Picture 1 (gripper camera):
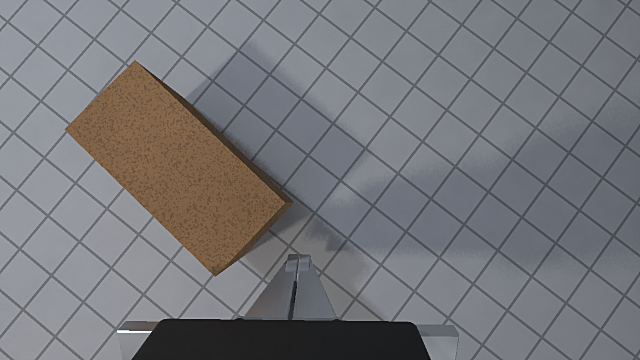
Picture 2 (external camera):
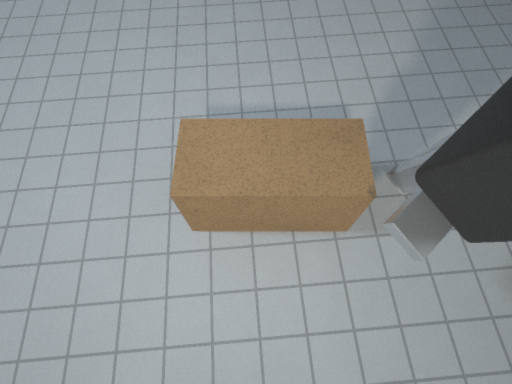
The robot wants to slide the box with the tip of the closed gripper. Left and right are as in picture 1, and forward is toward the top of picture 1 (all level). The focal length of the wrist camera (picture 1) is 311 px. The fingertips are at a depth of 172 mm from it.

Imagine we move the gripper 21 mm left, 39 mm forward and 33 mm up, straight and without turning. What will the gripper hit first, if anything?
The box

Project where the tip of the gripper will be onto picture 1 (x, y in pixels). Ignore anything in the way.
[249, 194]
